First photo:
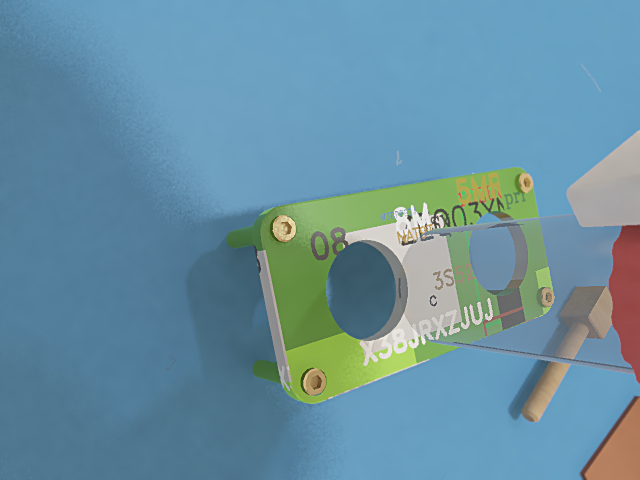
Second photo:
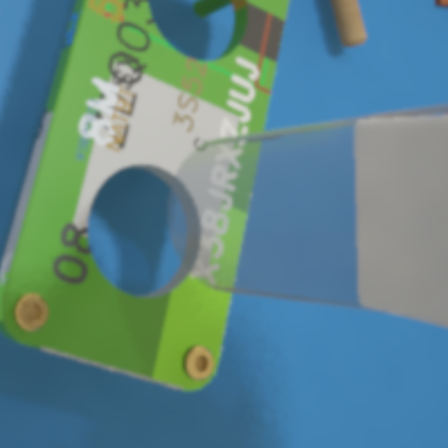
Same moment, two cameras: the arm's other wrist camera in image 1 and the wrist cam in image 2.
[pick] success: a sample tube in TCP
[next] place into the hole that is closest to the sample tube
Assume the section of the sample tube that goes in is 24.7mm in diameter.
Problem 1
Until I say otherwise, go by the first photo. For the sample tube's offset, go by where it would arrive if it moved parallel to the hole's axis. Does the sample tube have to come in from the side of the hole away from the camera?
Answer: Yes
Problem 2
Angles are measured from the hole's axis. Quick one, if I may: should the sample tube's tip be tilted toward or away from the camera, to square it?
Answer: Toward
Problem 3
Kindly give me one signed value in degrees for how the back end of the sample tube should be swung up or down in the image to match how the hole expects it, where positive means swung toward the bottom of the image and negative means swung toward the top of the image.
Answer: -1.8°
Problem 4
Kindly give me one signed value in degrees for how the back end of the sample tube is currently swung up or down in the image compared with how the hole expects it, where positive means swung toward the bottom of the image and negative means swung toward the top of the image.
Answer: +1.8°
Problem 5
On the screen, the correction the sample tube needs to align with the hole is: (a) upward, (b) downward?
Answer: (b) downward
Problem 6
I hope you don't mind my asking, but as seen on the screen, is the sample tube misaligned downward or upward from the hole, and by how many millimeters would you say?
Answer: Upward, 0.7 mm
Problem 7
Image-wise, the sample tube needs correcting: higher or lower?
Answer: Lower
